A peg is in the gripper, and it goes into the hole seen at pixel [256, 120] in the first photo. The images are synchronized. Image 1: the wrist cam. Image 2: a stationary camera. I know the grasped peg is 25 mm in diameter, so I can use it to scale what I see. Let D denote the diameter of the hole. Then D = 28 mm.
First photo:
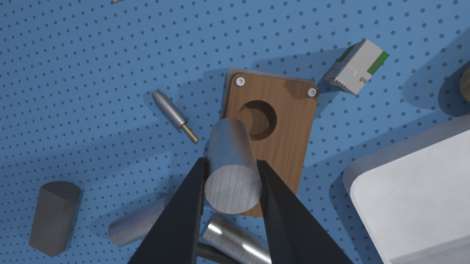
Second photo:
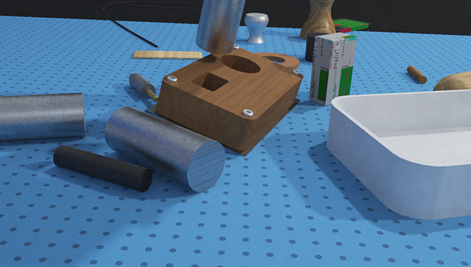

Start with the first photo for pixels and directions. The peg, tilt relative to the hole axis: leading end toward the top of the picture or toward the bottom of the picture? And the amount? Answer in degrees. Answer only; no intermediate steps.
7 degrees up
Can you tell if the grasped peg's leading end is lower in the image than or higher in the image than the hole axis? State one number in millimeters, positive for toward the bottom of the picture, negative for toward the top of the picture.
8.1
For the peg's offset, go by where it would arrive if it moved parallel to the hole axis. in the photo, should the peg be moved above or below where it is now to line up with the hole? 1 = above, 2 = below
1
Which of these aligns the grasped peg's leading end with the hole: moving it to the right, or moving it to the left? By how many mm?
18.5 mm right
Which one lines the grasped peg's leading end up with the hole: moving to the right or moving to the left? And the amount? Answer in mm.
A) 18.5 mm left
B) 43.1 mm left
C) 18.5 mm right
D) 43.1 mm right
C
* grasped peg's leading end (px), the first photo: (229, 136)
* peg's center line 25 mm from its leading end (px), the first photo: (230, 153)
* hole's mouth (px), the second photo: (240, 63)
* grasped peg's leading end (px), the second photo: (214, 44)
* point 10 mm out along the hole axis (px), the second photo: (244, 49)
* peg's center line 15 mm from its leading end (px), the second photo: (219, 23)
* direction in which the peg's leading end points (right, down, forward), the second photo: [-0.22, 0.79, 0.57]
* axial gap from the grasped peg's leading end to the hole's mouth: 9.0 mm
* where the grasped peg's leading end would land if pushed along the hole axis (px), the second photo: (210, 57)
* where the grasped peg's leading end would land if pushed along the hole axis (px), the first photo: (229, 132)
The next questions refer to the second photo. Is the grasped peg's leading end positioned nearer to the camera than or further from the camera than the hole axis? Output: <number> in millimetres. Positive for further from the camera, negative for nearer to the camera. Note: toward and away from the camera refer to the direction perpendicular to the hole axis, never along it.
-4.6
